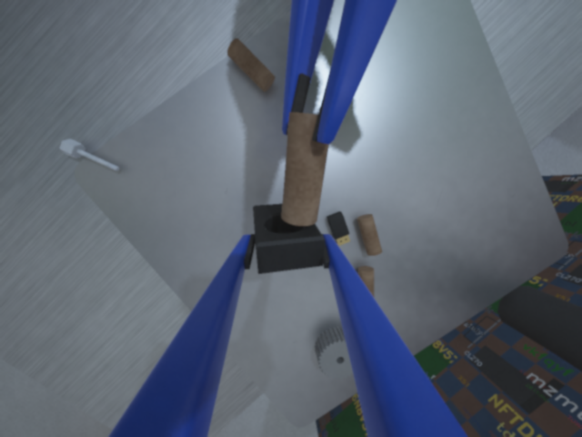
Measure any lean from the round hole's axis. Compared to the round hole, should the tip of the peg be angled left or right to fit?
Right.
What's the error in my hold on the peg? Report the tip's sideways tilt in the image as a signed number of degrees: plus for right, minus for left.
-5°
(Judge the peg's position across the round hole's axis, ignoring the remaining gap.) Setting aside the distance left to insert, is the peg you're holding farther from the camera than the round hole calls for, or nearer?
Nearer
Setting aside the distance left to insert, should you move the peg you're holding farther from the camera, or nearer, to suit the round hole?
Farther
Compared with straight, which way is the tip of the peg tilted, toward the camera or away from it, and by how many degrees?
Toward the camera, 2°
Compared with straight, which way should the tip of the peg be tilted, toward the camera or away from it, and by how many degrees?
Away from the camera, 2°
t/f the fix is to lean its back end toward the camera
true
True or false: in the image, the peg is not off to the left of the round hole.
True
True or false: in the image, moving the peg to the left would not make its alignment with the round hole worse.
True
